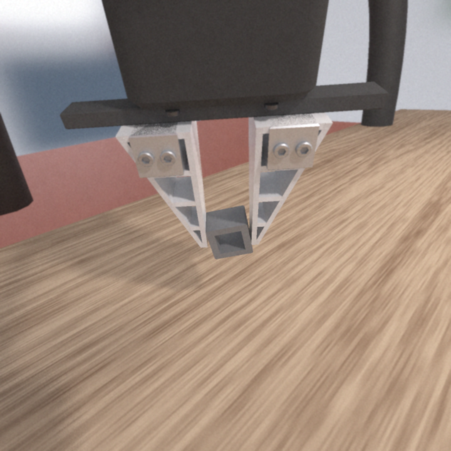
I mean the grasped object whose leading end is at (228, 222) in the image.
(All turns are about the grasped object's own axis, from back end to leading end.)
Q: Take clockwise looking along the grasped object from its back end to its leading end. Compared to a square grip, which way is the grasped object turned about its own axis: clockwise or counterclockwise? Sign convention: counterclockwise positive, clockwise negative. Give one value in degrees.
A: 9
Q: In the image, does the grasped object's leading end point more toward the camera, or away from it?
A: Away
